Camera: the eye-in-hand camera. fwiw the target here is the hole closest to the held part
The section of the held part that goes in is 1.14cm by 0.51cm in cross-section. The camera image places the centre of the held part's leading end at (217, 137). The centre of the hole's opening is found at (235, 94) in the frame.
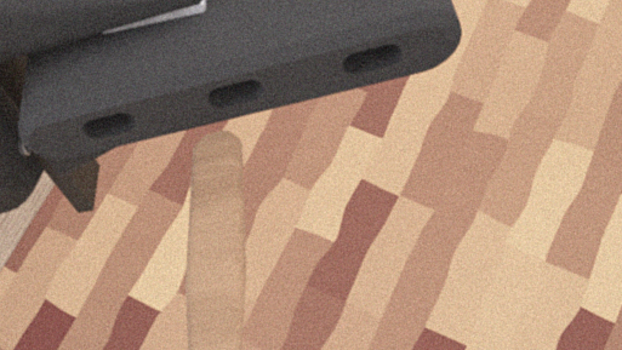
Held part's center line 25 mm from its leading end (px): (216, 208)
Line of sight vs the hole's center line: 45°
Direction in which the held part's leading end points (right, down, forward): [0.00, -0.69, 0.72]
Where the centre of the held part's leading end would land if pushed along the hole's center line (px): (216, 125)
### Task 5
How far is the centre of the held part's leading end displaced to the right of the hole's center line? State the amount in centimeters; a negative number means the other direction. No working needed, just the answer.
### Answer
-0.48
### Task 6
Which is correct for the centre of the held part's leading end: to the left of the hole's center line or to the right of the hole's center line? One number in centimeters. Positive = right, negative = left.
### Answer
-0.48
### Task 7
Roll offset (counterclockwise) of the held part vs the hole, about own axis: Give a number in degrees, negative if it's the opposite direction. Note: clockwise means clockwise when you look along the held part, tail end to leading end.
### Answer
0
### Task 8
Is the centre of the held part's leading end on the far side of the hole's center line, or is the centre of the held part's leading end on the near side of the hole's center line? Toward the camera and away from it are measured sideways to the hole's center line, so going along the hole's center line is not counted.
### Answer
Far side
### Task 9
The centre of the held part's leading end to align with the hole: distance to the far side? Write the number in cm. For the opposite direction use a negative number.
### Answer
-0.93
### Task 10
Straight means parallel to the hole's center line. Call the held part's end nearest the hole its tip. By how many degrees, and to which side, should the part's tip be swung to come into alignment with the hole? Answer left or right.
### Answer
3 degrees, left
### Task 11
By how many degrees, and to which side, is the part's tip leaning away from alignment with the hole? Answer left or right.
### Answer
3 degrees, right
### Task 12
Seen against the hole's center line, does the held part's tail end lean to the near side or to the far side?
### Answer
Near side
